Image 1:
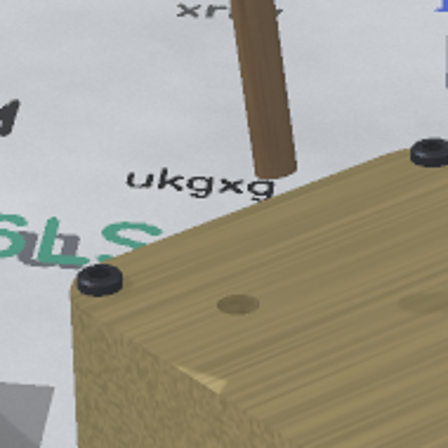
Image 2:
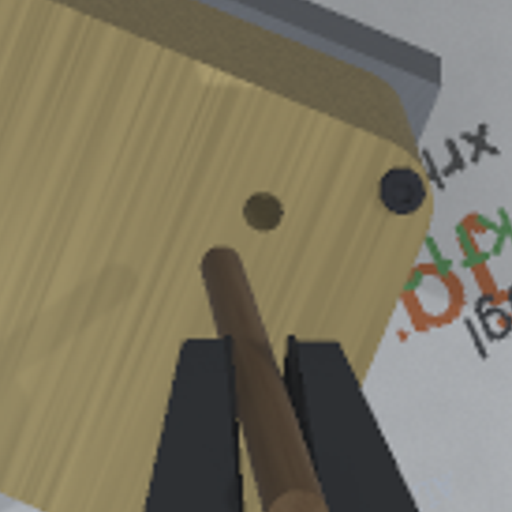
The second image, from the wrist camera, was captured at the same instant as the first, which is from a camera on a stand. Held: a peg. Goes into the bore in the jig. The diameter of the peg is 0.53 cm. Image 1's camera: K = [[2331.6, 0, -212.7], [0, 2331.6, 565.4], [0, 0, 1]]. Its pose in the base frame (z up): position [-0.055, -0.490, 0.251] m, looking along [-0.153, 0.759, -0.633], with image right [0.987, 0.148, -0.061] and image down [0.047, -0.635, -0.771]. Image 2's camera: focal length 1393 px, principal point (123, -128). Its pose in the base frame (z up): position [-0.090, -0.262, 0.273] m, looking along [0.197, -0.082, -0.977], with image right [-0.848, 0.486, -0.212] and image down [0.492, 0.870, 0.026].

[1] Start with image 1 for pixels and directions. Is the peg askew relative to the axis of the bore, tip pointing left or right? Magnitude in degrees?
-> 8° right
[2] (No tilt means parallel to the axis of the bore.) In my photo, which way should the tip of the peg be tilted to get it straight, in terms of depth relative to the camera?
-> Away from the camera
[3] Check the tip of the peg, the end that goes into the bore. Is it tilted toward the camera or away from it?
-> Toward the camera
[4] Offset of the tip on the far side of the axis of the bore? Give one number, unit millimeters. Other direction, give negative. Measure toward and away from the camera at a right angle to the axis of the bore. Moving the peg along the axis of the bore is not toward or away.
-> -1
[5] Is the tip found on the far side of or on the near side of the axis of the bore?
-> Near side
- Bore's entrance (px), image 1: (238, 304)
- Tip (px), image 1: (276, 171)
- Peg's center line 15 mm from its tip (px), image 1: (260, 56)
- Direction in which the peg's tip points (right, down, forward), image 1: [0.23, 0.85, 0.47]
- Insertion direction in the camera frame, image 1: [0.11, 0.82, 0.56]
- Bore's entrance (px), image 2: (263, 211)
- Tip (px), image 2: (221, 266)
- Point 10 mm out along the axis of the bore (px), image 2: (261, 234)
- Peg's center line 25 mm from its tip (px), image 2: (245, 345)
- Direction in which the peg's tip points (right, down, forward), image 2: [-0.03, -0.06, 1.00]
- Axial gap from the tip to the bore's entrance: 20 mm
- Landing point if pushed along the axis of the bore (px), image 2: (228, 218)
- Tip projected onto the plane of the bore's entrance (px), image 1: (275, 309)
